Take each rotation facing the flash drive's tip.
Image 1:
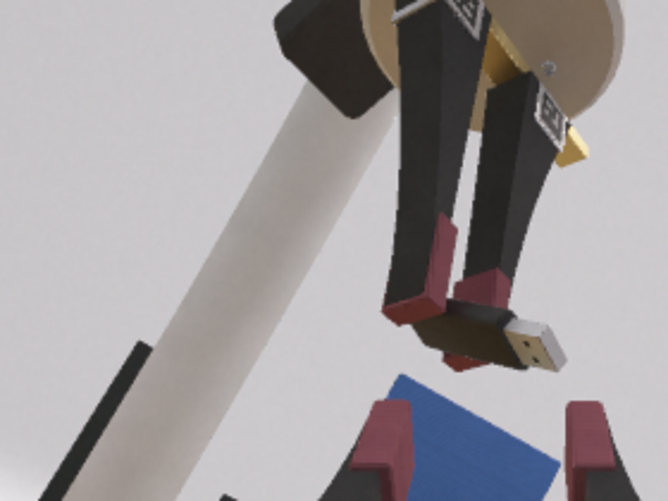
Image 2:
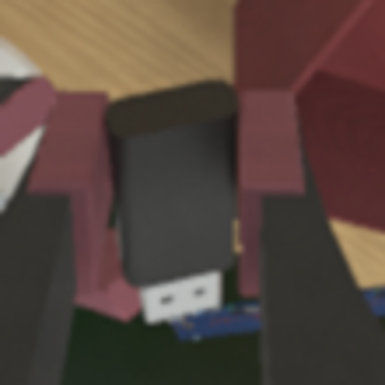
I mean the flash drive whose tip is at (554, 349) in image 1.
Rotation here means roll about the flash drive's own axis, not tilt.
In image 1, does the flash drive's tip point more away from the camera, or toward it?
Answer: toward

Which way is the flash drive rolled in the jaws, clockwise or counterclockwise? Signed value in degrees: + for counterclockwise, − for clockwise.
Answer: -16

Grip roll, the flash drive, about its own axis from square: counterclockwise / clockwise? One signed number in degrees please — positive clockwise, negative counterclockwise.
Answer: 16
